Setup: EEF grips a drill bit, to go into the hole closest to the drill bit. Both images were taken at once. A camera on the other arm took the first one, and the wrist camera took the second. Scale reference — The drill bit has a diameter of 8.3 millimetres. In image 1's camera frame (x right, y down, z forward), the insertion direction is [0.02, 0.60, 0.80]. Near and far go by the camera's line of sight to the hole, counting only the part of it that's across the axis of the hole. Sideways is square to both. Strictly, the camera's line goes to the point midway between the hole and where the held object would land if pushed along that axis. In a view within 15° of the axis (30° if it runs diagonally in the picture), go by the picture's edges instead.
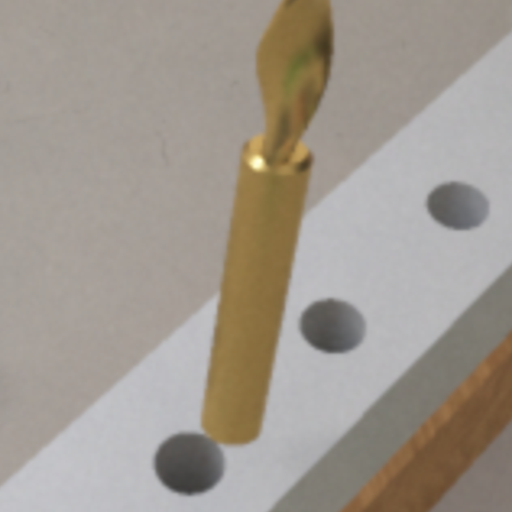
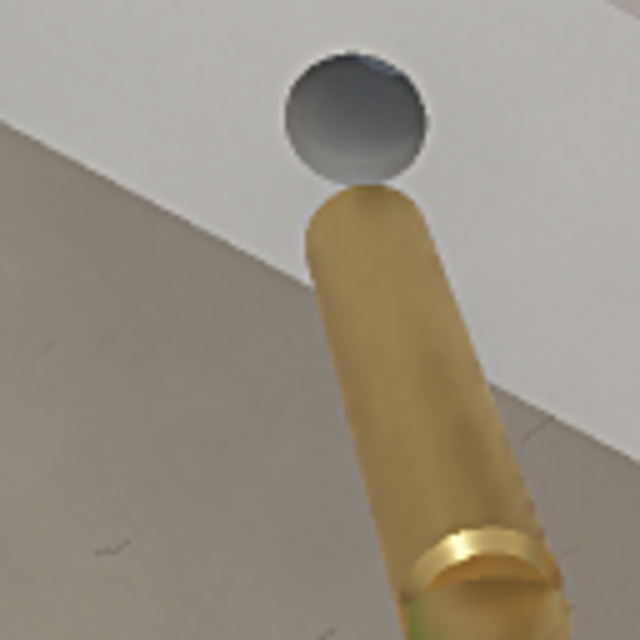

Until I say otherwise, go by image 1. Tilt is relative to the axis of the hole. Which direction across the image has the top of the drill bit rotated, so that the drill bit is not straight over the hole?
Right
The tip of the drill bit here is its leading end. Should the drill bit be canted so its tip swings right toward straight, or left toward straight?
Right
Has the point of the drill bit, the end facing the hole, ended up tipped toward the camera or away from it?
Toward the camera
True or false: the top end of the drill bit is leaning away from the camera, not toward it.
True
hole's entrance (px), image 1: [189, 463]
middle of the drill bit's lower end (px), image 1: [230, 428]
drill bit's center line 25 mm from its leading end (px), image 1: [255, 283]
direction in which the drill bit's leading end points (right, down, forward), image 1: [-0.08, 0.78, 0.62]
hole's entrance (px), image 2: [355, 120]
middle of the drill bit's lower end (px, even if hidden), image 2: [364, 236]
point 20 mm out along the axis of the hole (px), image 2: [307, 230]
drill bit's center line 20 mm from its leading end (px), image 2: [409, 375]
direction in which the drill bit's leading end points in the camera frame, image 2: [-0.27, -0.34, 0.90]
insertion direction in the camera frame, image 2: [0.00, -0.31, 0.95]
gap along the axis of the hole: 8.5 mm
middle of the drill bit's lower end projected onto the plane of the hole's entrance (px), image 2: [382, 189]
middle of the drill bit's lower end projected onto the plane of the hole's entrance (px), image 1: [228, 459]
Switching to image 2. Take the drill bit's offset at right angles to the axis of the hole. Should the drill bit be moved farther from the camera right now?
No
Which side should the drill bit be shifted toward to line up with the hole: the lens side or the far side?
the lens side
